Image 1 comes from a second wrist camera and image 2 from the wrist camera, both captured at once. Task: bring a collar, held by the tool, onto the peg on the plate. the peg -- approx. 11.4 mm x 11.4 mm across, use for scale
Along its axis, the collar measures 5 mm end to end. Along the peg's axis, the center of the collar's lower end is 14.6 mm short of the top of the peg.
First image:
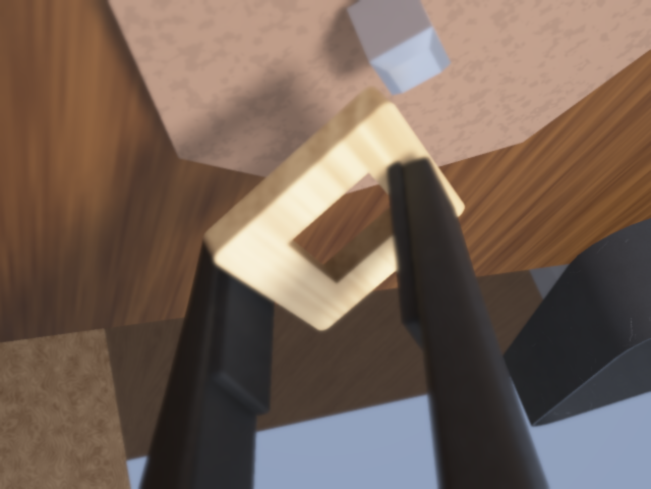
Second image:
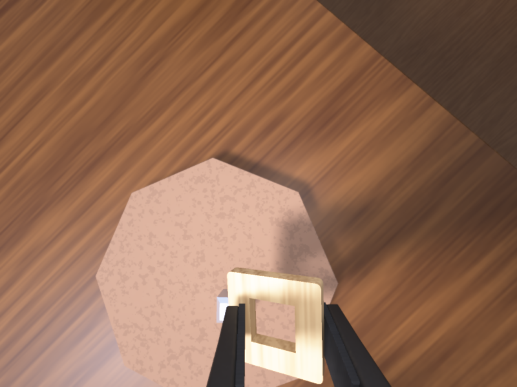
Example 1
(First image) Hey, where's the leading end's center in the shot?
(336, 212)
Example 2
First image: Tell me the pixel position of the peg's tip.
(415, 71)
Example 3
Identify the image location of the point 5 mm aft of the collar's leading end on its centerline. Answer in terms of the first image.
(351, 230)
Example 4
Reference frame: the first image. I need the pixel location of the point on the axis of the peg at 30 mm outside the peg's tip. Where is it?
(484, 224)
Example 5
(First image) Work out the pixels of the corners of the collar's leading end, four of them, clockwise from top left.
(198, 237), (371, 80), (450, 192), (310, 313)
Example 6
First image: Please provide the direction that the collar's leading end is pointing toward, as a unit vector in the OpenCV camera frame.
[-0.46, -0.64, 0.62]
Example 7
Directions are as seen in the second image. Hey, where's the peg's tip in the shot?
(227, 312)
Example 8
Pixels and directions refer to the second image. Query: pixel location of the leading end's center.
(276, 316)
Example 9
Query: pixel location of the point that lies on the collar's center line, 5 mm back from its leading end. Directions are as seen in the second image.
(272, 324)
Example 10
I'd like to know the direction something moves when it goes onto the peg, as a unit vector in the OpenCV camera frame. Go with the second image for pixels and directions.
[0.10, 0.08, 0.99]
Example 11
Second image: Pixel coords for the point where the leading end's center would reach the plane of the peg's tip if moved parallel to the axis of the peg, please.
(277, 303)
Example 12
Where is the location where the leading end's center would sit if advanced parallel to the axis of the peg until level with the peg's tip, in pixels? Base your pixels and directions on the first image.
(313, 145)
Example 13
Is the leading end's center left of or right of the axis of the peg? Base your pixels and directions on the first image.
Left
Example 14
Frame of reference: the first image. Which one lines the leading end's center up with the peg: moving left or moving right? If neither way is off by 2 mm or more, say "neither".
Right
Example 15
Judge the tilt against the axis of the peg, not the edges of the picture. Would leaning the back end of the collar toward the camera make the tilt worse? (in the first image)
Yes
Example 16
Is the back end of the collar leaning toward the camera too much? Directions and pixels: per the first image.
Yes
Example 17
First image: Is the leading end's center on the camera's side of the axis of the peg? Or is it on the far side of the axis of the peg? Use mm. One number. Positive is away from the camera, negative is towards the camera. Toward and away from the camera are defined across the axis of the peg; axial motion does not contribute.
8.5
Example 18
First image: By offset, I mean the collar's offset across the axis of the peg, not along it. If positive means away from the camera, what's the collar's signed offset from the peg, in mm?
+8.5 mm
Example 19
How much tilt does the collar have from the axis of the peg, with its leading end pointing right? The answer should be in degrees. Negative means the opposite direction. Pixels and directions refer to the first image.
-15.6
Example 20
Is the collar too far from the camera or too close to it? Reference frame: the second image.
Too close to the camera, by 11.5 mm.
